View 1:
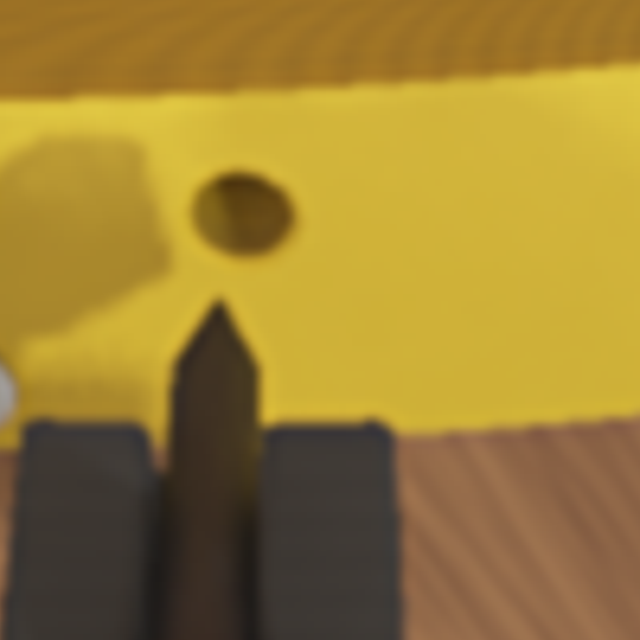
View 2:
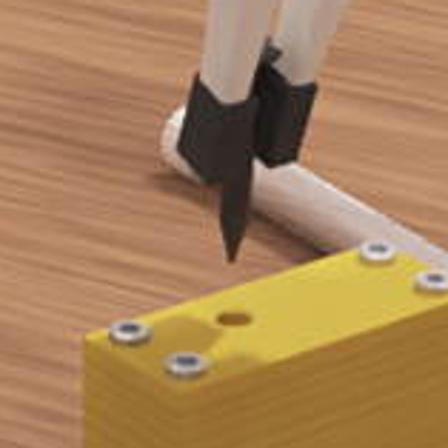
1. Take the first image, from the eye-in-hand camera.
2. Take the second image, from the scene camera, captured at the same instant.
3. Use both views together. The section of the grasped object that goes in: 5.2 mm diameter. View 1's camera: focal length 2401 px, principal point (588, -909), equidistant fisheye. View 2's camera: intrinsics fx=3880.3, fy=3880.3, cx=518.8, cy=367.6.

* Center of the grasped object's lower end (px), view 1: (219, 301)
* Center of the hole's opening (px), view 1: (241, 219)
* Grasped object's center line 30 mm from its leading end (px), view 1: (206, 621)
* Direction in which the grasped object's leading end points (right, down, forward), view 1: [-0.11, -0.07, 0.99]
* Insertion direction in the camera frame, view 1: [-0.08, -0.03, 1.00]
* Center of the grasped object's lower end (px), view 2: (231, 263)
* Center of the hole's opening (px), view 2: (233, 316)
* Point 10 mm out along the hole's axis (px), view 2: (234, 263)
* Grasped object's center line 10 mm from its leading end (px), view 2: (235, 209)
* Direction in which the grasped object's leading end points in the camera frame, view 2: [-0.10, 0.89, 0.45]
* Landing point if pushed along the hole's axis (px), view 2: (229, 318)
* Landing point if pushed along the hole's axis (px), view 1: (228, 220)
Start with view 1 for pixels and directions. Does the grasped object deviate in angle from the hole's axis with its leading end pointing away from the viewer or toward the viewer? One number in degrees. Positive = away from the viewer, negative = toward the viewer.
-2
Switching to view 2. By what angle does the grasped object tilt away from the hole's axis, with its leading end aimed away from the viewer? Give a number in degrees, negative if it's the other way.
1
